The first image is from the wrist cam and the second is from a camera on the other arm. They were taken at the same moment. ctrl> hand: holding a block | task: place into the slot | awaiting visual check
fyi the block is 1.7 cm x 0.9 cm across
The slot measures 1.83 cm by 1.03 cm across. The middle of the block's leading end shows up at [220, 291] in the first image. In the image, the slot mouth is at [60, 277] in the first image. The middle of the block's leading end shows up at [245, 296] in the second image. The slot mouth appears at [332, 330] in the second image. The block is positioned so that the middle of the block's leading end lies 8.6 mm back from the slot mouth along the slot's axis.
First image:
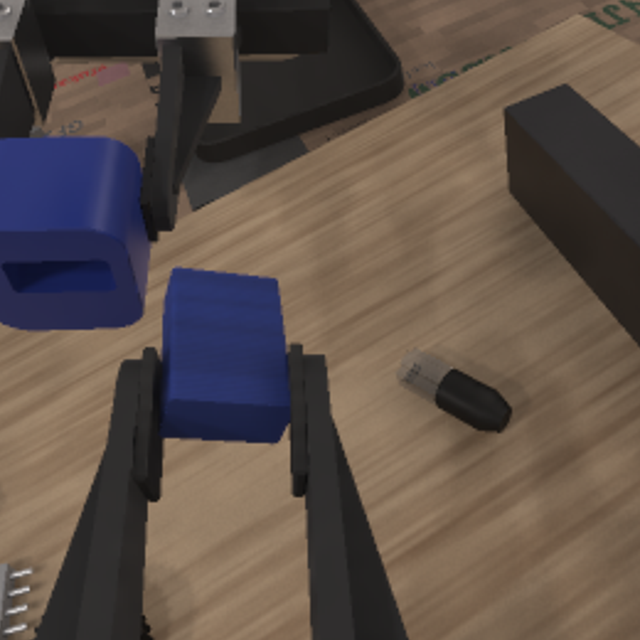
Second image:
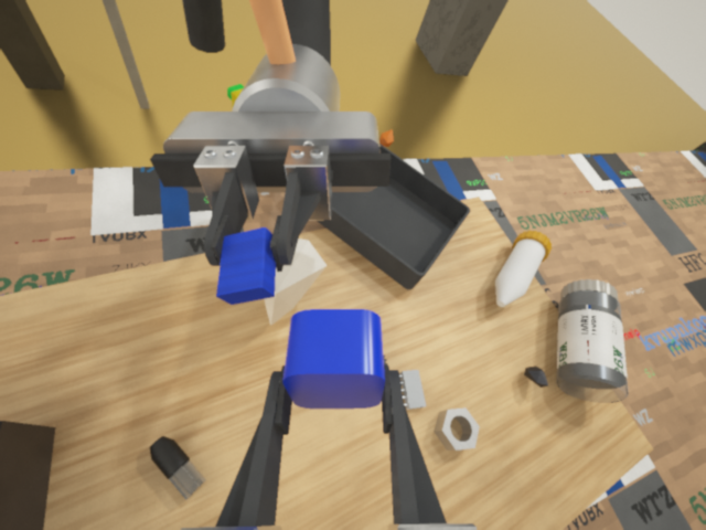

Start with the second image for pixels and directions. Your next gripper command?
Tilt the block's rear end 6.3 deg right and 9.8 deg away from the camera, pivoting on its leading end. Roll it 16.0 deg counterclockwise, as seen from its rear end. Move the block 29.8 mm right and 1.6 mm away from the camera. Then push it straight in.
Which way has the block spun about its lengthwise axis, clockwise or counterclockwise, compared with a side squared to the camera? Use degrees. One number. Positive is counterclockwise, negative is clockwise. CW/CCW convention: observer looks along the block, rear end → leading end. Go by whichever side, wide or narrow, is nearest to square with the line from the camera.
-34.0
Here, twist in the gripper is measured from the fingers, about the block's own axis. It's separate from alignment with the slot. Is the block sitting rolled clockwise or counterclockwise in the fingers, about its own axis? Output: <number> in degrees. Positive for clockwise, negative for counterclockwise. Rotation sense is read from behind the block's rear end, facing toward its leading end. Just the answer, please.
15.6
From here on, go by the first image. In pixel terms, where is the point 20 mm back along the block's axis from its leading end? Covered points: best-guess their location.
[225, 403]
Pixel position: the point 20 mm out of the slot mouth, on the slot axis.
[38, 388]
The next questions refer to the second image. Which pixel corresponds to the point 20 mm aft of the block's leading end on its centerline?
[250, 245]
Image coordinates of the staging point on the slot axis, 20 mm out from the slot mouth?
[334, 282]
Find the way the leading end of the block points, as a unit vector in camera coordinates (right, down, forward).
[0.08, 0.89, -0.44]
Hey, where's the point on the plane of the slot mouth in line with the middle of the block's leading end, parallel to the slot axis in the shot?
[240, 319]
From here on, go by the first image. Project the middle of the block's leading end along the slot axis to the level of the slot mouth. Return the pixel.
[222, 246]
